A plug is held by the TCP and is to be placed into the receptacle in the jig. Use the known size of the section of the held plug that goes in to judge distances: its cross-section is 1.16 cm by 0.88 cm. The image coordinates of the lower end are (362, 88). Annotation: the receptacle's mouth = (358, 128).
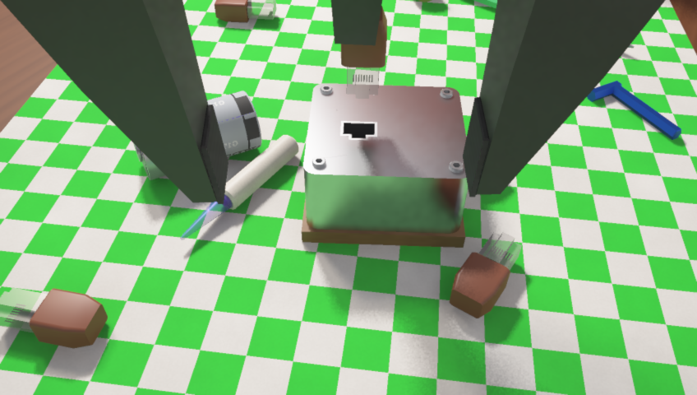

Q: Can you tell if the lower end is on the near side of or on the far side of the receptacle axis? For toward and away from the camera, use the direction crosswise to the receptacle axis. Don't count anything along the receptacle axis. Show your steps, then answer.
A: Lower end at (362, 88), receptacle at (358, 128)
Gap along the axis ≈ 14.3 mm
Pushed straight in, it lands at (361, 119)
Its miss has a component of 9.5 px to the far side
Scale that way ≈ 1.61 px/mm
Offset = 9.5 / 1.61 = 5.9 mm
=> far side
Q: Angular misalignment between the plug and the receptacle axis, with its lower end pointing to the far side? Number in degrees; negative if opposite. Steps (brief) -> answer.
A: If it were straight, the plug would be seen about 55° from end-on
It's seen about 47° from end-on
Its top leans 55 - 47 = 8° to the near side, so its lower end points to the far side
=> 8
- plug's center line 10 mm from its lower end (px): (363, 68)
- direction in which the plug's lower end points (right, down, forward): [0.00, 0.61, 0.79]
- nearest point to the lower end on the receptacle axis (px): (359, 98)
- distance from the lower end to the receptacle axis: 6.0 mm
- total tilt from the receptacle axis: 8°
